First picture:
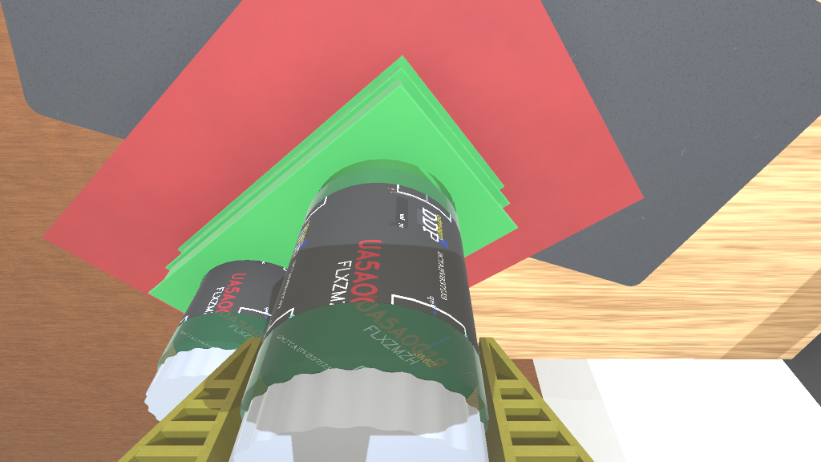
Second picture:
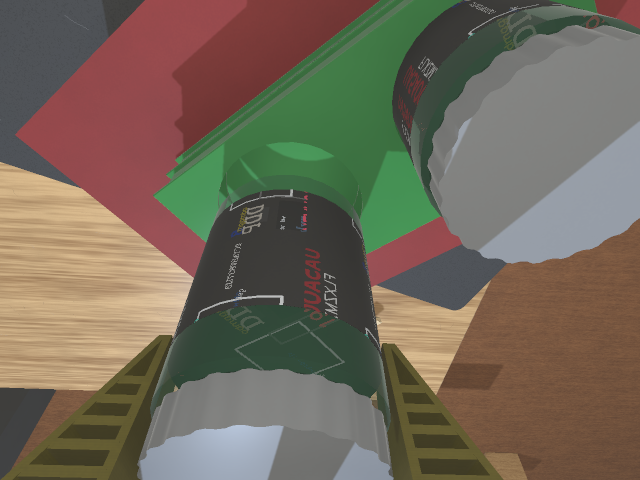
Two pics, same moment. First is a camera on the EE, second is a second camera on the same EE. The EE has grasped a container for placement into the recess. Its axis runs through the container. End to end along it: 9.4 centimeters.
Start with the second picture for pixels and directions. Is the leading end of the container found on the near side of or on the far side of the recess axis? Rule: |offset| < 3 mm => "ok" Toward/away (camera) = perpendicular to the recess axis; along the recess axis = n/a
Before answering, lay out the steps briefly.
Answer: The second picture: leading end at (288, 237), recess at (290, 209)
The first picture: leading end at (383, 232), recess at (385, 222)
Let g be the gap along the axis, d the offset away from the second picture's camera, and s the offset to the right in the second picture
s ≈ 0.2 mm
In the second picture it looks 11.7 mm out along the axis: 0.56 g + 0.83 d = 11.7
In the first picture it looks 4.0 mm out along the axis: 0.62 g - 0.78 d + 0.04 s = 4.0
Solving: g = 13.1 mm, d = 5.3 mm
So: Far side
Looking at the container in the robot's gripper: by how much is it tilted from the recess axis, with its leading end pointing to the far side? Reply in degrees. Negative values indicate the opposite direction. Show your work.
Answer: If it were straight, the container would be seen about 38° from end-on
It's seen about 39° from end-on
Its rear end leans 39 - 38 = 1° to the far side, so its leading end points to the near side
So: -1
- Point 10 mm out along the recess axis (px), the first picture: (383, 237)
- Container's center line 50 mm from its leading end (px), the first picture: (374, 330)
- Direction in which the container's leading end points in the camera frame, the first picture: [0.00, -0.63, 0.78]
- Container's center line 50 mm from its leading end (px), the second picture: (280, 332)
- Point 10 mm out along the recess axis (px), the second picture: (289, 222)
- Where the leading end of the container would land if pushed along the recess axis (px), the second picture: (290, 219)
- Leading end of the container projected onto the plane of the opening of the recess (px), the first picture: (384, 213)
